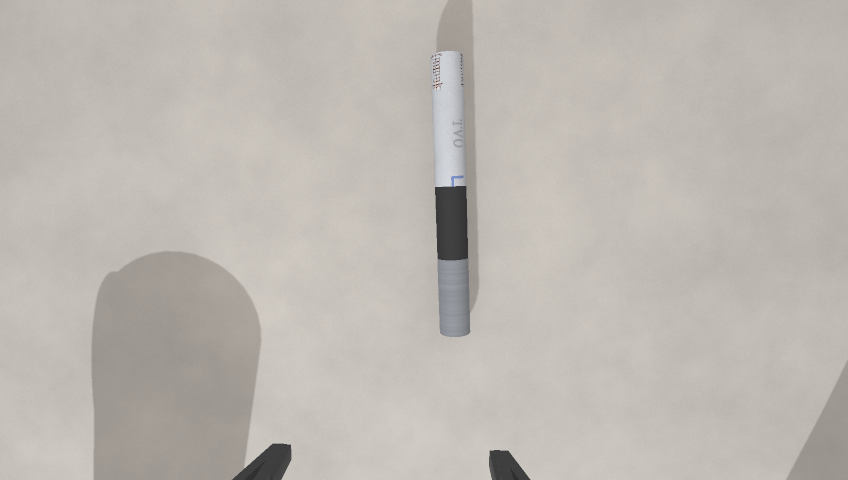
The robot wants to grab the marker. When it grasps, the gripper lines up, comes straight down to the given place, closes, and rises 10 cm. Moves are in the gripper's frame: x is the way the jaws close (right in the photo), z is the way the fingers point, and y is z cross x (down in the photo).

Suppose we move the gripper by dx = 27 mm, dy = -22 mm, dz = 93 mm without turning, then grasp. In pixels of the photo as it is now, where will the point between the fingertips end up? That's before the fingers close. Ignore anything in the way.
[457, 308]

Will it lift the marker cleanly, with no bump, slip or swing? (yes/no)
yes

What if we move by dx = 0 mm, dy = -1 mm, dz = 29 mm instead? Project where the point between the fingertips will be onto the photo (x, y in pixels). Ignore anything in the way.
[396, 405]

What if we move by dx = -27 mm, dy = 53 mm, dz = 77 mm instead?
[349, 452]

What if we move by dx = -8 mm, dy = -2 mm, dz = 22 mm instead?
[374, 412]

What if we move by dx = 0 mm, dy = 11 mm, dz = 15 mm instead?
[393, 457]

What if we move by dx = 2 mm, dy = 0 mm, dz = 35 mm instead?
[403, 400]

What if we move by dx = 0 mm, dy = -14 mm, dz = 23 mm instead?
[396, 380]
